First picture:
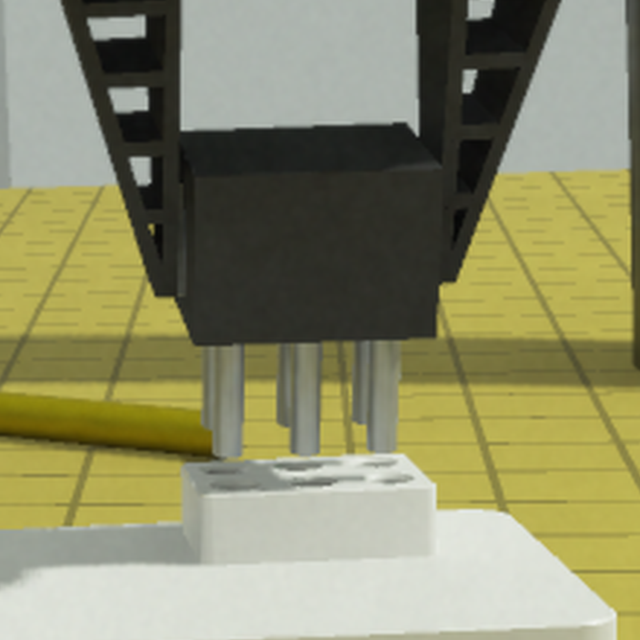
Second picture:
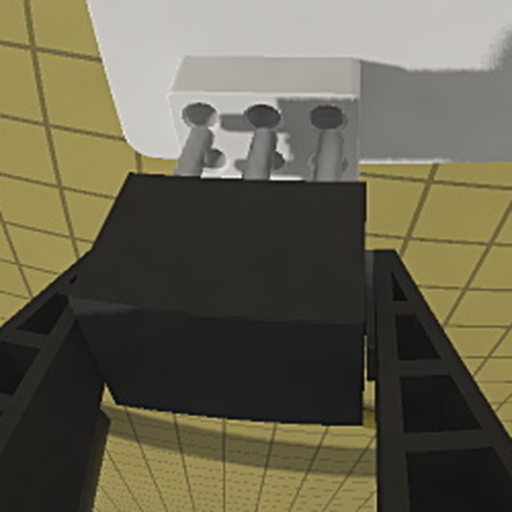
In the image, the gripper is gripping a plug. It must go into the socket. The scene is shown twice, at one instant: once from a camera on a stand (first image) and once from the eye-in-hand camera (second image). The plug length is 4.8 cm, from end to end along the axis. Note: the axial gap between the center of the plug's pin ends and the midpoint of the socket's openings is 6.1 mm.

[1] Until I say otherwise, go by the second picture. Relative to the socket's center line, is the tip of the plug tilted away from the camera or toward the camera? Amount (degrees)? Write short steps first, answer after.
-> If it were straight, the plug would be seen about 48° from end-on
It's seen about 37° from end-on
Its rear end leans 48 - 37 = 11° toward the camera, so its tip points away from the camera
Answer: Away, 11 degrees
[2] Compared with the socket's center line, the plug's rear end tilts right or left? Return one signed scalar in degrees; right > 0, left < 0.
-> -3
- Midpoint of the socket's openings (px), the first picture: (304,473)
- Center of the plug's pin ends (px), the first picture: (297,436)
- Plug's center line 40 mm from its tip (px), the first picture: (303,196)
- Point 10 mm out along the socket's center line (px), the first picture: (303,412)
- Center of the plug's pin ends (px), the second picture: (267,164)
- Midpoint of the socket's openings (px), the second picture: (266,141)
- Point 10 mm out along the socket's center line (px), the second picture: (260,179)
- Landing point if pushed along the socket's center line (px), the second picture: (270,141)
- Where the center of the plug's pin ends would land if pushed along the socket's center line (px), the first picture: (298,473)
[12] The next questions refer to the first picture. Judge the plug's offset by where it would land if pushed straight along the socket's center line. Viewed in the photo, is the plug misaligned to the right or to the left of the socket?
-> Left
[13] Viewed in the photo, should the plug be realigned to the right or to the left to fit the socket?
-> Right
